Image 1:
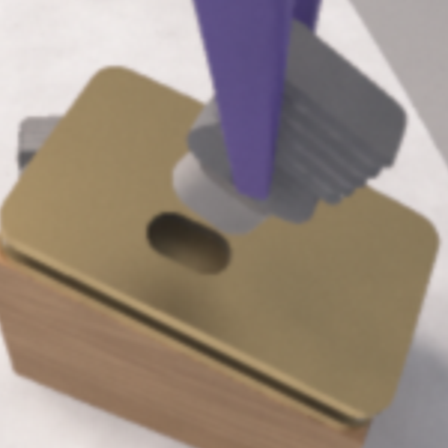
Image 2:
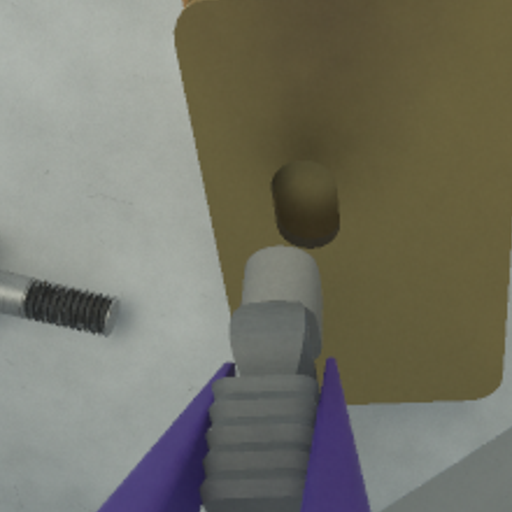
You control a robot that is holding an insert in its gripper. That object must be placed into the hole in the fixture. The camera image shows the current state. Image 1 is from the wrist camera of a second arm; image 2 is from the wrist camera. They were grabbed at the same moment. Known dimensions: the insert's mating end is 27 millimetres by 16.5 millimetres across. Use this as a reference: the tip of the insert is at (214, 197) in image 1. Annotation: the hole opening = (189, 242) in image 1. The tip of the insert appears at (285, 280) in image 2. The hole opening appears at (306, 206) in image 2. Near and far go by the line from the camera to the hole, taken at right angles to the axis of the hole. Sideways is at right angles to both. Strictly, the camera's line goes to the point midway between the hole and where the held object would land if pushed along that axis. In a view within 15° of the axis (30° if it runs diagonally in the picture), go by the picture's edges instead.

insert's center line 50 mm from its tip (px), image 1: (321, 104)
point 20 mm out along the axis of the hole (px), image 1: (205, 206)
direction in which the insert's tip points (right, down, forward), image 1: [-0.43, 0.28, 0.86]
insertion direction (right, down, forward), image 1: [-0.19, 0.41, 0.89]
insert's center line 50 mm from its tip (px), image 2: (272, 493)
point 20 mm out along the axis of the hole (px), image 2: (300, 251)
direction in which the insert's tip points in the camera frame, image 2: [-0.03, -0.78, 0.63]
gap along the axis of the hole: 29 mm
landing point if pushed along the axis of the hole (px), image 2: (295, 211)
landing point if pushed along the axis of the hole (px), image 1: (189, 252)

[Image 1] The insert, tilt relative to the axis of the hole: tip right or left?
left

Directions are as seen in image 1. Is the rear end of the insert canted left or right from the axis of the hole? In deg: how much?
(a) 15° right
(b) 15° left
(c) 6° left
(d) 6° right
a

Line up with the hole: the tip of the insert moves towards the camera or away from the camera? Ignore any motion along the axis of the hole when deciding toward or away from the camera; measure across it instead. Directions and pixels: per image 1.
away

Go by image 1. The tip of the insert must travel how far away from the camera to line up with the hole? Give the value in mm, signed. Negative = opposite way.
3
